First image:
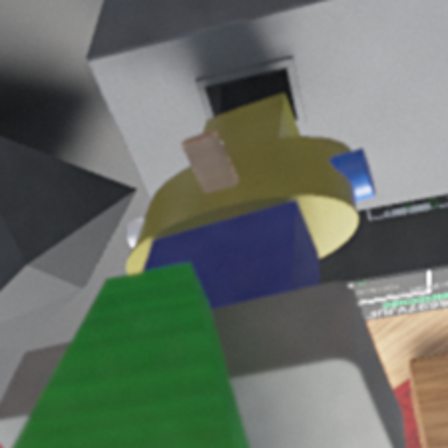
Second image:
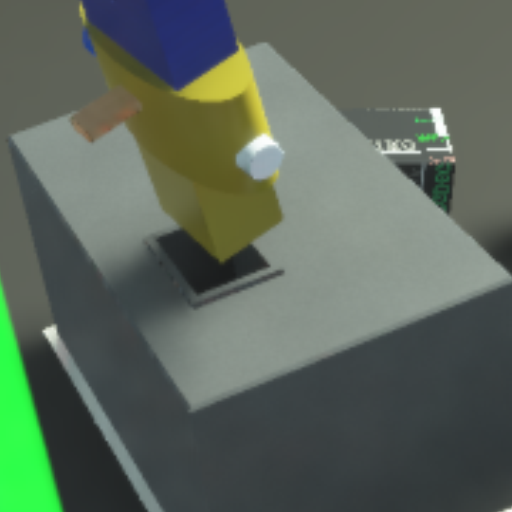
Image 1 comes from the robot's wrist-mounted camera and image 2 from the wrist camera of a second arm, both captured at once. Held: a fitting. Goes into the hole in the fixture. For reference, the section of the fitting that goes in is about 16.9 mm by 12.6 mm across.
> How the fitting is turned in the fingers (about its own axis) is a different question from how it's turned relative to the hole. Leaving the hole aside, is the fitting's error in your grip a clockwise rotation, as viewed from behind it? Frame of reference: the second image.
No

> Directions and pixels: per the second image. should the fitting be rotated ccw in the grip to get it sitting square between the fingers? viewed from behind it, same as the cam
no

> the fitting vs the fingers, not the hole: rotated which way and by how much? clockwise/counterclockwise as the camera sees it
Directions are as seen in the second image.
counterclockwise, 10°

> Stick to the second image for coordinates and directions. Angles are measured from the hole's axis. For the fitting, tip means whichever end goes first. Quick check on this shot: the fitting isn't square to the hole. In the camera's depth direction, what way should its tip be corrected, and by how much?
Toward the camera, 7°

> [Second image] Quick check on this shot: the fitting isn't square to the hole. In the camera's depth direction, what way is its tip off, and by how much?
Away from the camera, 7°

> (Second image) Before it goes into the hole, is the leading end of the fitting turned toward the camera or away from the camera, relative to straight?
away

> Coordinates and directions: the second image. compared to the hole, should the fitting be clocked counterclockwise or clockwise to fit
clockwise

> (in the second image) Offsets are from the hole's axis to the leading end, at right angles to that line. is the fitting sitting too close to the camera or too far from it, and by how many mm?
too far from the camera, 1 mm

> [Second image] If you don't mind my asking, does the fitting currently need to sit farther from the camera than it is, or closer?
closer

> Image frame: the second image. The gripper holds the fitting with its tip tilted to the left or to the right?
The tip is tilted to the right.

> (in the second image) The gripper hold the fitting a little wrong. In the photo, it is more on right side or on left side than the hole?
Right side

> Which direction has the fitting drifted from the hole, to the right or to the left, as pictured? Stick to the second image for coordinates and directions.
It has drifted to the right.

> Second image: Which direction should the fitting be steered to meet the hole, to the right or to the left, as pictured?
It should be steered to the left.
